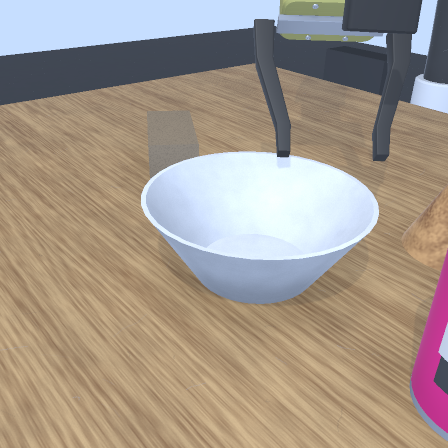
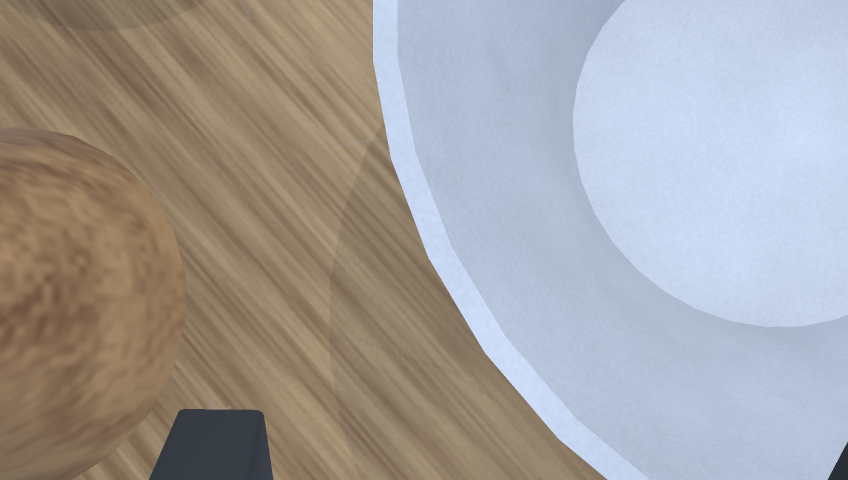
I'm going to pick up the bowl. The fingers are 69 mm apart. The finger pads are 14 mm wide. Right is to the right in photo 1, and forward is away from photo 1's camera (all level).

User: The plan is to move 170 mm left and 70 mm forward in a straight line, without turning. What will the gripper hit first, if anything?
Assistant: Nothing
